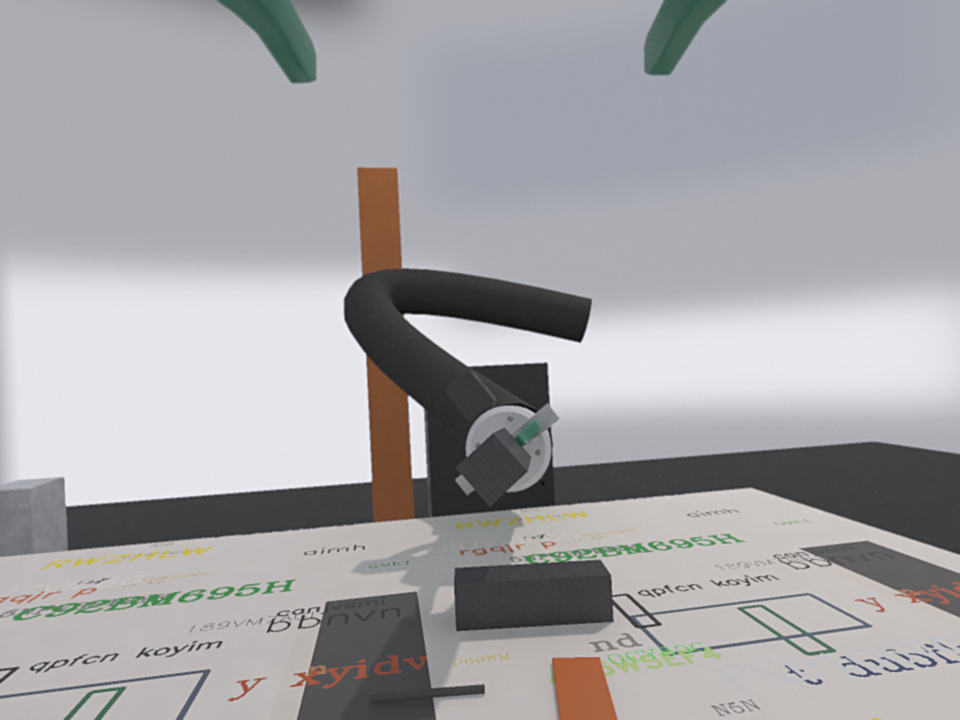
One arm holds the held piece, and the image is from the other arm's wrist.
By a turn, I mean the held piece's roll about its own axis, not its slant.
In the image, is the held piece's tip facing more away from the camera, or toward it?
Toward
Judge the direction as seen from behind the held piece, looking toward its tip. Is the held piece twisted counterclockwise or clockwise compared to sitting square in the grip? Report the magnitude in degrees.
Clockwise, 3°
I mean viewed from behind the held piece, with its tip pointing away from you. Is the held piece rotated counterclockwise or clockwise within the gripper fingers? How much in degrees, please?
Clockwise, 3°
